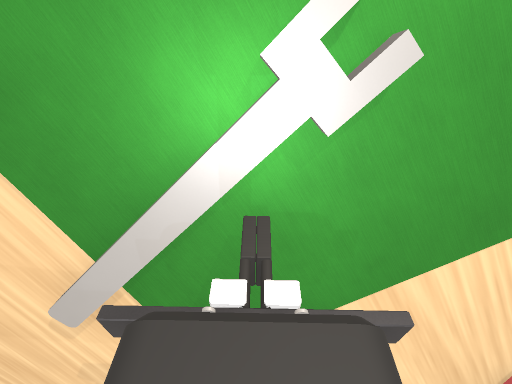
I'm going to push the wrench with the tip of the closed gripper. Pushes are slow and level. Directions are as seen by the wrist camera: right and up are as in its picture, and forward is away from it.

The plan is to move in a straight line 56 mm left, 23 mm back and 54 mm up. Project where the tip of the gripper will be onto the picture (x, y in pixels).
(138, 126)

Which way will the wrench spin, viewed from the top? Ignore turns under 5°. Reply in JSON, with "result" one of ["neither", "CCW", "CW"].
{"result": "CCW"}

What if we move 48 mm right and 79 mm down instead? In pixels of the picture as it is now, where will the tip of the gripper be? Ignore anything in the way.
(340, 370)

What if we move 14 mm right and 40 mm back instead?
(290, 246)

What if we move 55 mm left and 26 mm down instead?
(159, 276)
